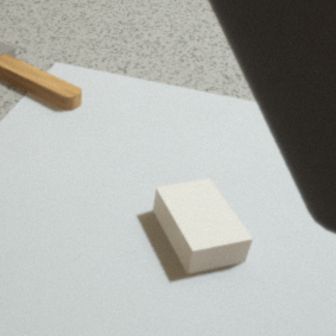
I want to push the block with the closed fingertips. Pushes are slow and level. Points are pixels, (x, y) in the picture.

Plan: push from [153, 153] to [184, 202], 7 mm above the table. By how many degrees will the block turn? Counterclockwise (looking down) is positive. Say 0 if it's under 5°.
0
